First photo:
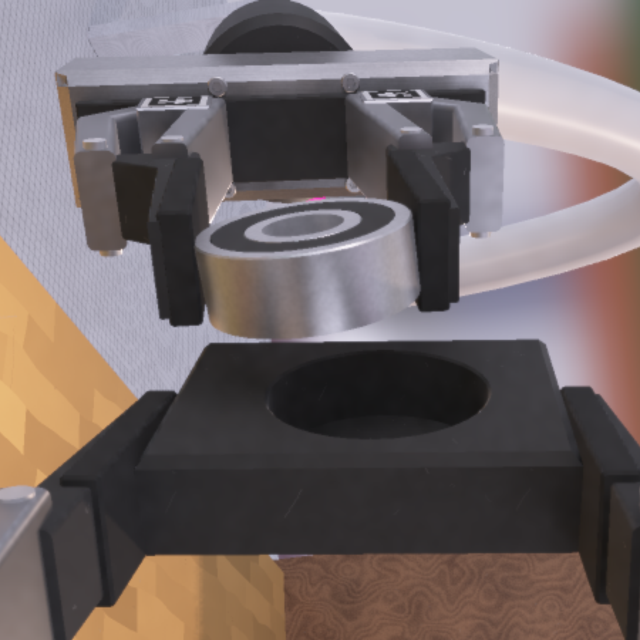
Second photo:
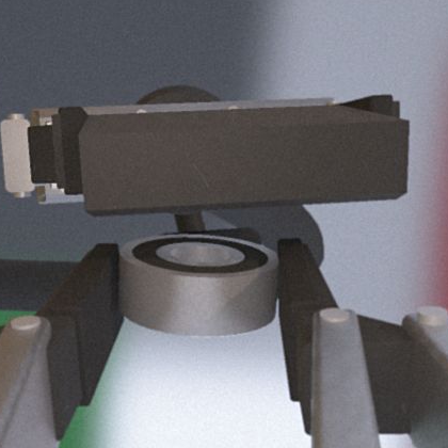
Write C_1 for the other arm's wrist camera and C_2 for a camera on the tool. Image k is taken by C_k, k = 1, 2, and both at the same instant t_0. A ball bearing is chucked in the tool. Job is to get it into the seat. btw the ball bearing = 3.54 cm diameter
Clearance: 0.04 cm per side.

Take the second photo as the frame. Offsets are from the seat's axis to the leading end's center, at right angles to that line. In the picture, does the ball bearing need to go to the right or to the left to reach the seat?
It needs to go to the right.

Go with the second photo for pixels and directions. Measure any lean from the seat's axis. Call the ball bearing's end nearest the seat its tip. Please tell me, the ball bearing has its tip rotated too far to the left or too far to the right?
Too far to the right.

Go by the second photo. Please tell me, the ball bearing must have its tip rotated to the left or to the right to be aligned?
To the left.

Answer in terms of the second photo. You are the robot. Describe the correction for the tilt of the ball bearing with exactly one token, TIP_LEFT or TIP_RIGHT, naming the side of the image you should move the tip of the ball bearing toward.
TIP_LEFT

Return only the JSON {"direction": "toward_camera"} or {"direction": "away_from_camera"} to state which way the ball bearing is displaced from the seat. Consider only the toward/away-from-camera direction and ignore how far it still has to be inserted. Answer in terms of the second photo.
{"direction": "toward_camera"}

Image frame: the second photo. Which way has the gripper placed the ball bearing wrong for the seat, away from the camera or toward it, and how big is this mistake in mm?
Toward the camera, 10.0 mm.
